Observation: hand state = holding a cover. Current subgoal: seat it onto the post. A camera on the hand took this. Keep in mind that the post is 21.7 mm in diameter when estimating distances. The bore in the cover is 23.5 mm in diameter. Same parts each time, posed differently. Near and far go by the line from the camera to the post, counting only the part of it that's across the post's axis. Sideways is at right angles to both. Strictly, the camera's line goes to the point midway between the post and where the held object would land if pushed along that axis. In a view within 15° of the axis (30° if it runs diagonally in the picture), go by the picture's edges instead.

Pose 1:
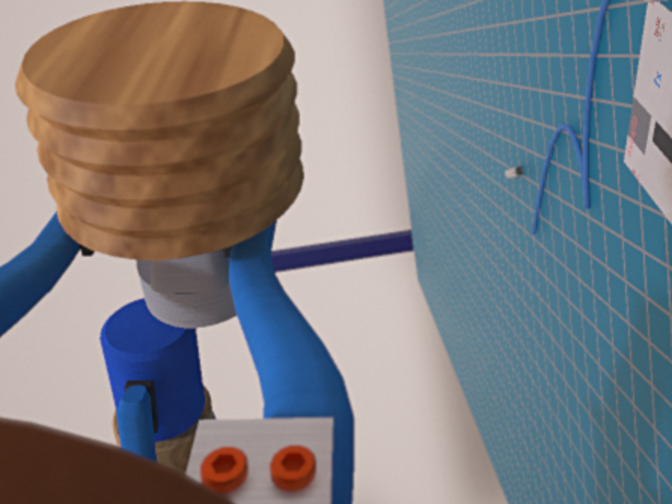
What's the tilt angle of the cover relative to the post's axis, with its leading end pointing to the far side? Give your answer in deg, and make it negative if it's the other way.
1
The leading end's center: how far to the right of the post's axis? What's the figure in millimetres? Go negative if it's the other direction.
14.1
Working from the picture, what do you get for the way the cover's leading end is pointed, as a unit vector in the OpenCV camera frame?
[-0.03, 0.83, 0.55]
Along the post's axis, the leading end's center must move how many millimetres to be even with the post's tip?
11.9 mm

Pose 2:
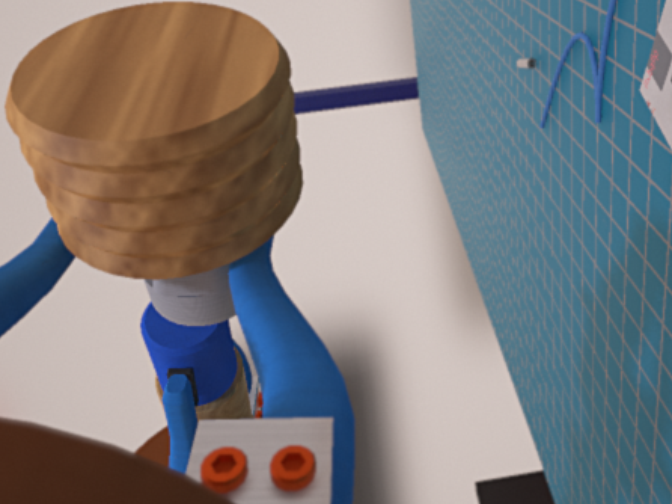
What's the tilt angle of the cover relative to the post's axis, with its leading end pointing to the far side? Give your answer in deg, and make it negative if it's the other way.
-6
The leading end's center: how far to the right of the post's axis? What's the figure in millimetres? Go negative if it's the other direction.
7.9
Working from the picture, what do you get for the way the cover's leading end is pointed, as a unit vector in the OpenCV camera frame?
[-0.03, 0.76, 0.65]
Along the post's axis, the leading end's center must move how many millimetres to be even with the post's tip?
19.6 mm

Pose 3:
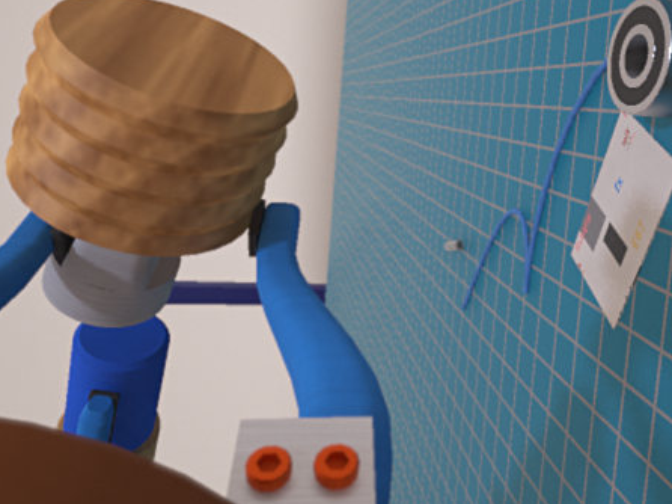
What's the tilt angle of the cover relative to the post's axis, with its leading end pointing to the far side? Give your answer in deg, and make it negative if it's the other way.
3
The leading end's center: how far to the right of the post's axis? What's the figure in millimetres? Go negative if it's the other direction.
-4.8
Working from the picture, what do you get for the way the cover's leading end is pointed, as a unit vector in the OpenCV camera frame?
[-0.42, 0.82, 0.40]
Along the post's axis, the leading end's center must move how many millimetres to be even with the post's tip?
14.2 mm

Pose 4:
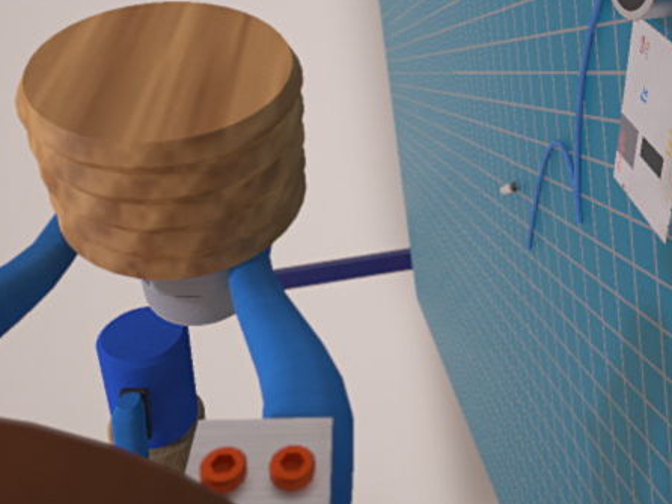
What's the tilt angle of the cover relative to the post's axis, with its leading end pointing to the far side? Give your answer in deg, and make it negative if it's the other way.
11
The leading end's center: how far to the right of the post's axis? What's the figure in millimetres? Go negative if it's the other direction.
15.6
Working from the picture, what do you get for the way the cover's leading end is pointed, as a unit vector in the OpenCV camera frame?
[-0.09, 0.76, 0.65]
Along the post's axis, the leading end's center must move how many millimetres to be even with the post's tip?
17.2 mm

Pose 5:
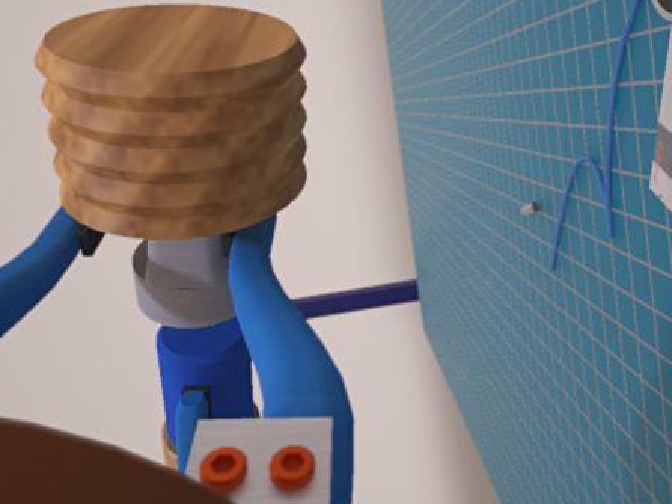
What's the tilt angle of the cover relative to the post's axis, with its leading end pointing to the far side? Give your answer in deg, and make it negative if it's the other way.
0
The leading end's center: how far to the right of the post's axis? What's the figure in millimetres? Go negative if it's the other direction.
0.0
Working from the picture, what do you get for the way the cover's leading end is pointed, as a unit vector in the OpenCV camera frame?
[-0.07, 0.89, 0.44]
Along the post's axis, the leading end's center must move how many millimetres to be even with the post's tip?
11.5 mm

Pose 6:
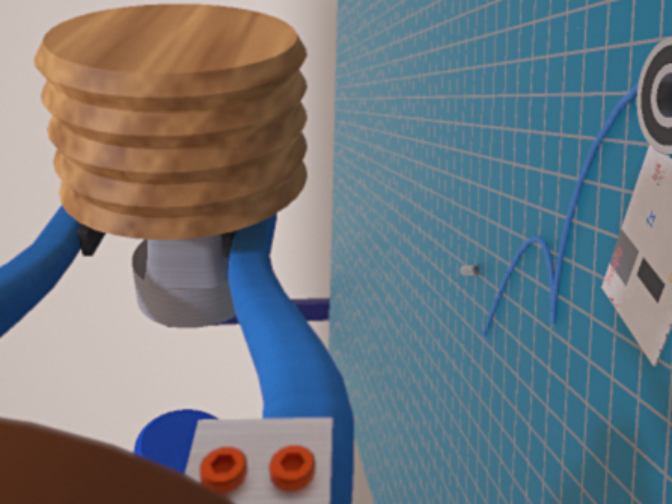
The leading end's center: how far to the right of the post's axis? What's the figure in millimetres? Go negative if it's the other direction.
-2.1
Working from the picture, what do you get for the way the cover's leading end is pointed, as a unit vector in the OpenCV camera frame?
[-0.07, 0.89, 0.44]
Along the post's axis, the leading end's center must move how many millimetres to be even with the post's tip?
30.1 mm

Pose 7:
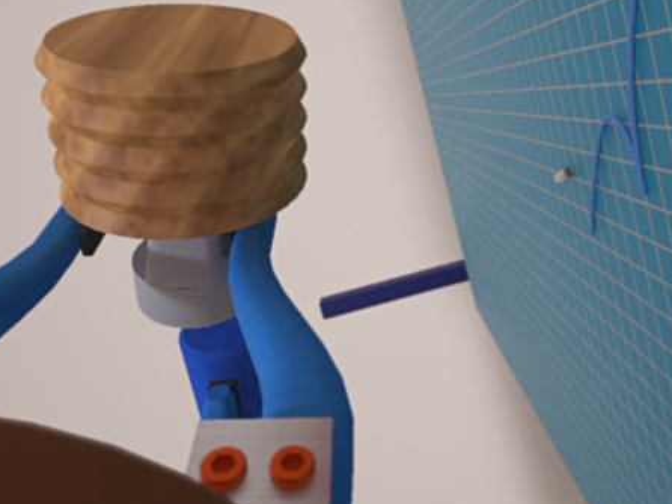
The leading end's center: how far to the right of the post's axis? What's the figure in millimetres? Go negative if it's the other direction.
-3.4
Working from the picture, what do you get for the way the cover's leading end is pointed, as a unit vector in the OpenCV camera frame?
[-0.07, 0.89, 0.44]
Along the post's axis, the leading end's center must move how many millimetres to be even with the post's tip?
11.1 mm
